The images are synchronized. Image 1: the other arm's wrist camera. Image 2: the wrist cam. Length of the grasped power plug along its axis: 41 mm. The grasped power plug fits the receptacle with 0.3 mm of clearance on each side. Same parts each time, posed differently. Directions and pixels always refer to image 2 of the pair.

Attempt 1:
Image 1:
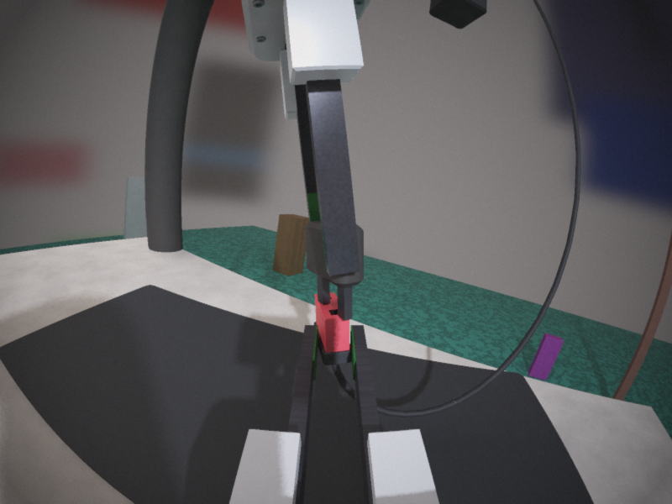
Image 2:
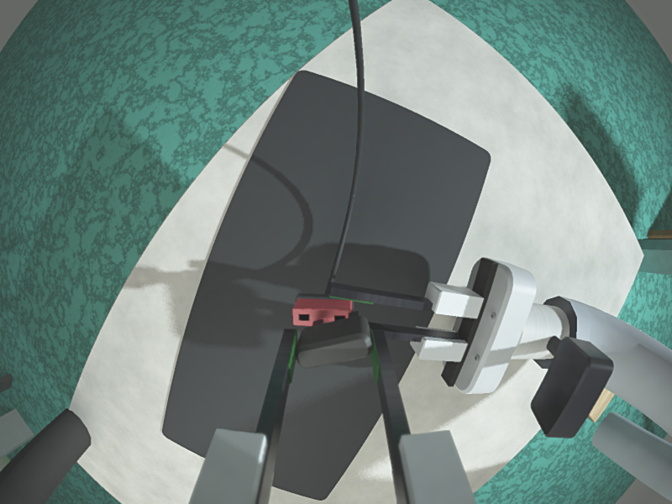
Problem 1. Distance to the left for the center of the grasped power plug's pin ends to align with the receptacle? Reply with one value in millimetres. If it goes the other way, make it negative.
8.8
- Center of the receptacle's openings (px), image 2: (321, 318)
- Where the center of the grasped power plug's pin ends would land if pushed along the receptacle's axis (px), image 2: (336, 318)

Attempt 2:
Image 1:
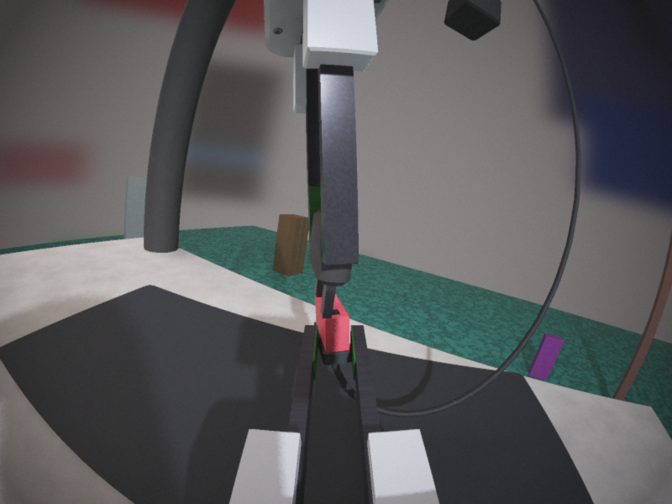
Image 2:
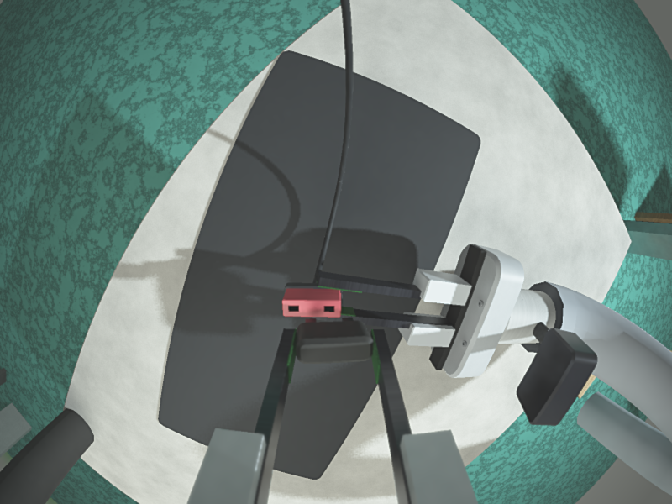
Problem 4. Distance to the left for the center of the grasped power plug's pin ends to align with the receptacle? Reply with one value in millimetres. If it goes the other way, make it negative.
11.3
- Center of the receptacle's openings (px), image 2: (311, 308)
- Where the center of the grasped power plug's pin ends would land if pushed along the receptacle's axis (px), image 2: (329, 317)

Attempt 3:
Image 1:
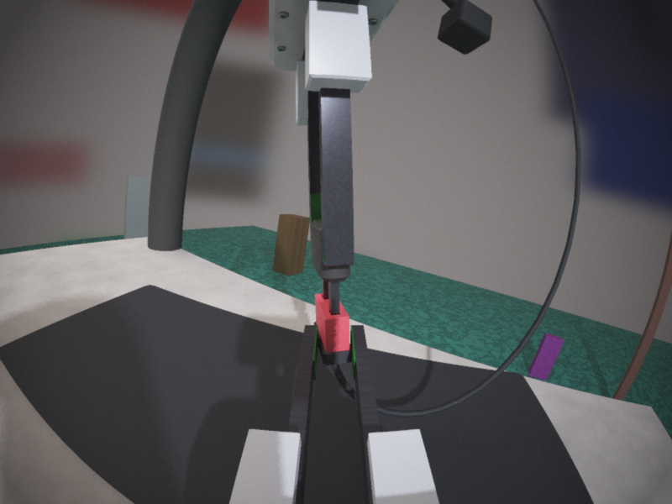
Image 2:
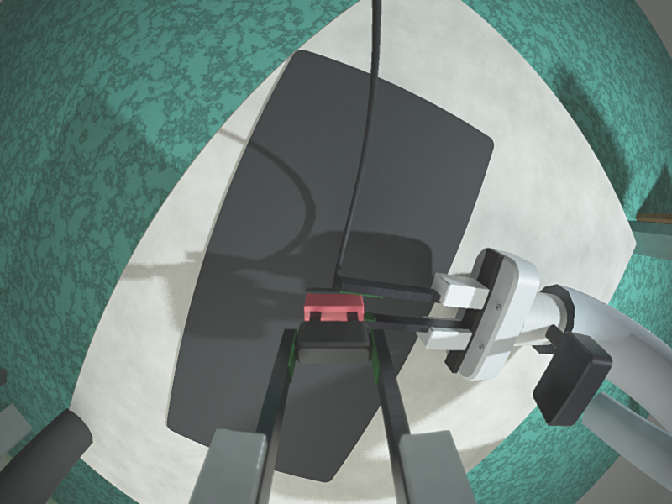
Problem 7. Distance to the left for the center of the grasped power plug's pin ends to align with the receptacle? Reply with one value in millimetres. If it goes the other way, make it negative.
0.0
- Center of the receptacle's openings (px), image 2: (333, 314)
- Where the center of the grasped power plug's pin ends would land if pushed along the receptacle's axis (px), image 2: (333, 314)

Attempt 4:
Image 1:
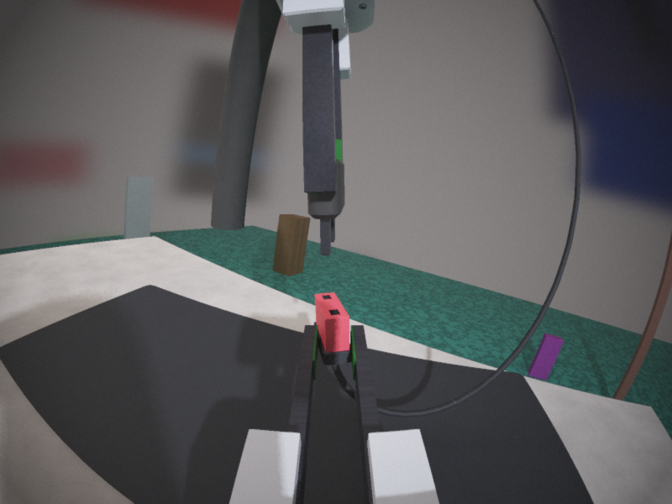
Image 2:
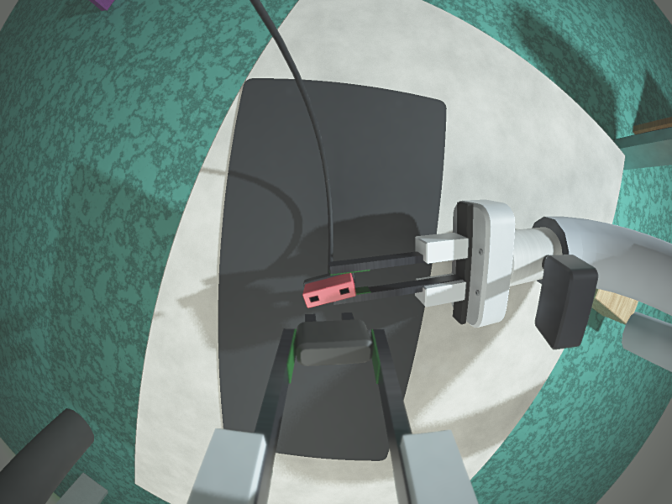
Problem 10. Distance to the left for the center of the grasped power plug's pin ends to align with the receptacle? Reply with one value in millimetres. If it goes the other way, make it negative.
0.0
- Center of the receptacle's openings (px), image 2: (329, 295)
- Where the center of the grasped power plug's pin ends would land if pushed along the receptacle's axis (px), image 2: (329, 295)

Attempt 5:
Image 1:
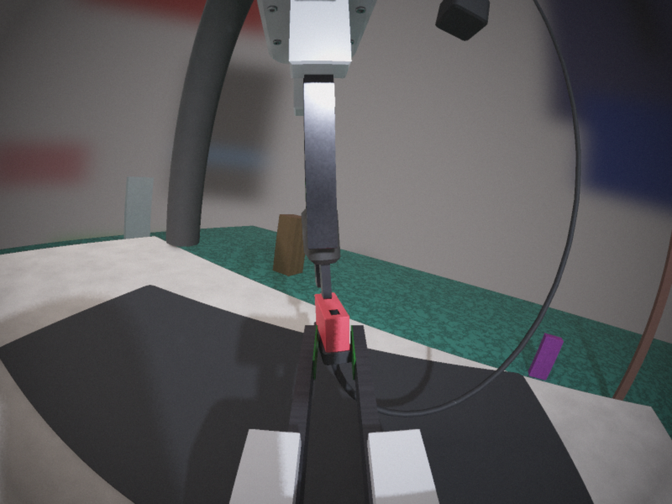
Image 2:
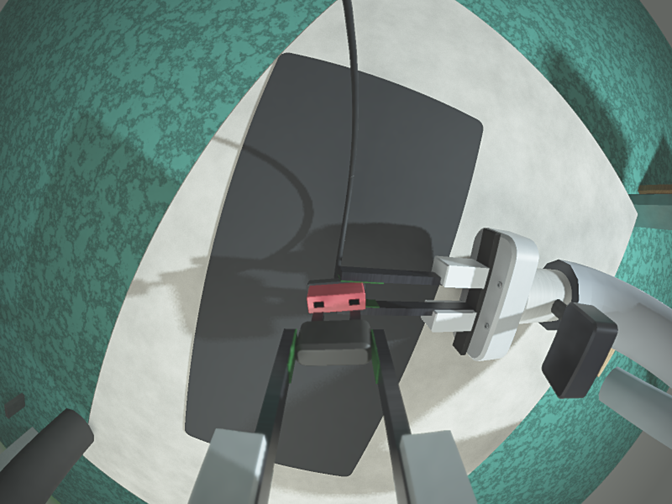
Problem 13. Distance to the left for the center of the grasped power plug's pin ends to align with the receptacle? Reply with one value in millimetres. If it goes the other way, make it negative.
0.2
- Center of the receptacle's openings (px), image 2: (336, 303)
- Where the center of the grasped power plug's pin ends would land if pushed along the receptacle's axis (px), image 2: (336, 308)

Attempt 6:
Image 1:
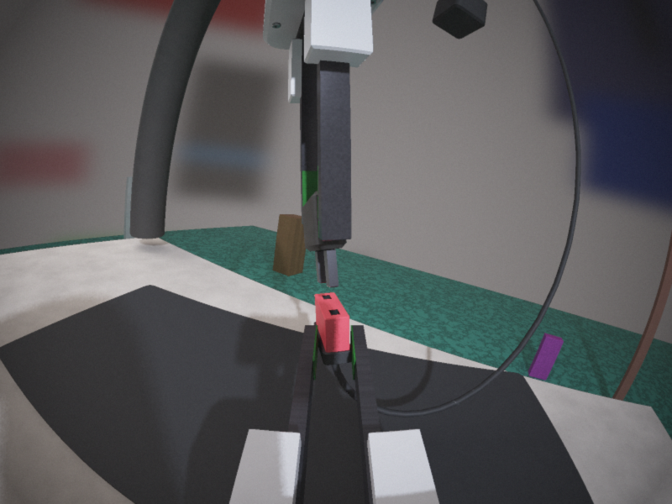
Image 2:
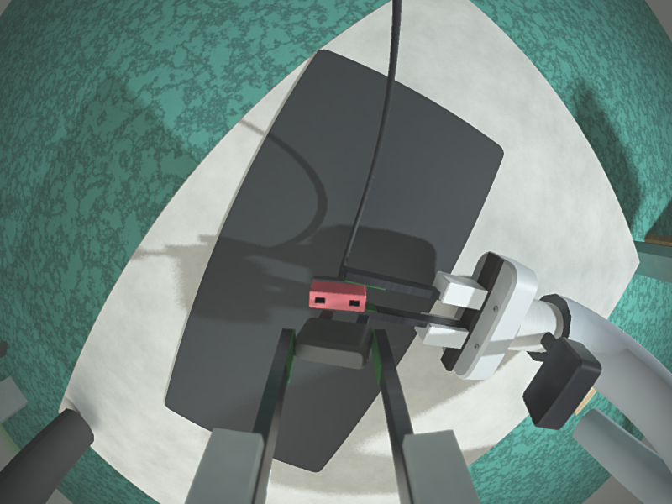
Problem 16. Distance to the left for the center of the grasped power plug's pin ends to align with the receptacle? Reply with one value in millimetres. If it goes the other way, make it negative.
5.8
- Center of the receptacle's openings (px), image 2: (337, 301)
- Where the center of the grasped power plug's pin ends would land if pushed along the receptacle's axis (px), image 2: (346, 305)
